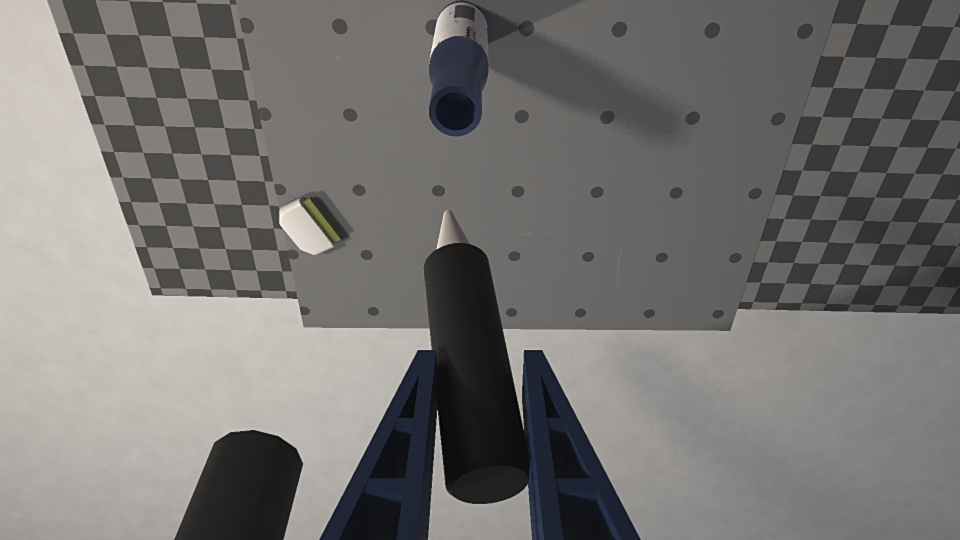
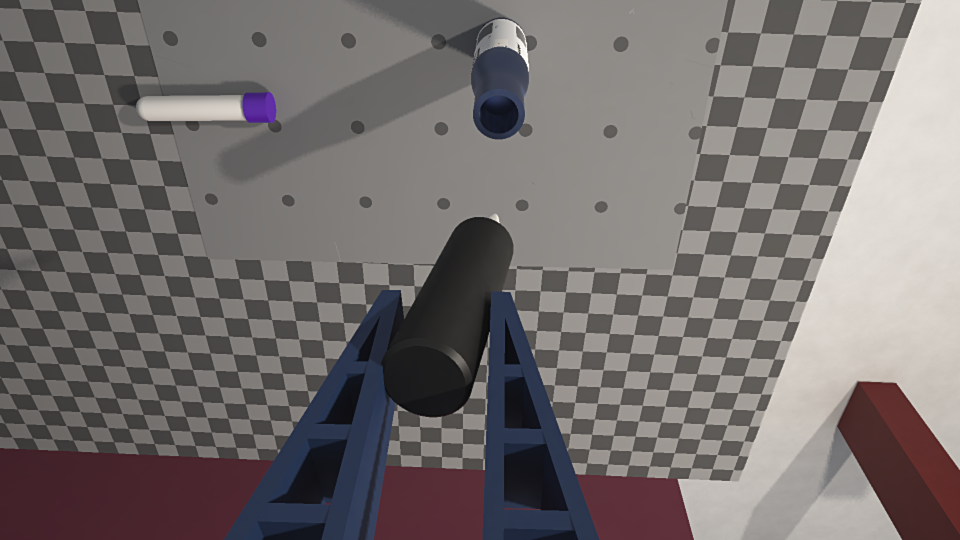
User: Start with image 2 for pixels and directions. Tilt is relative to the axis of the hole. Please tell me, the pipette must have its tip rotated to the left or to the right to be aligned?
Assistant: To the left.
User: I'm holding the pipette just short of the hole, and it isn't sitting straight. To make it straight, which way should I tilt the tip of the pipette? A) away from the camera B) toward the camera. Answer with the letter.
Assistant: B
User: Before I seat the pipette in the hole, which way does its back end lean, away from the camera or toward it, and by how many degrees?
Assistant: Toward the camera, by 8 degrees.
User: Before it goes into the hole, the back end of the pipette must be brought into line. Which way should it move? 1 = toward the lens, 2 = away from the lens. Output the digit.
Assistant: 2
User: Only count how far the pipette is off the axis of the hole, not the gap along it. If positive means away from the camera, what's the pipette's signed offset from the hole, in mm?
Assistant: +2.7 mm
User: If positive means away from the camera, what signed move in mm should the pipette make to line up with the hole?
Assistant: -2.7 mm
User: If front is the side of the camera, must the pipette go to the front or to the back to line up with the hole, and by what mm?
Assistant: To the front, 2.7 mm.
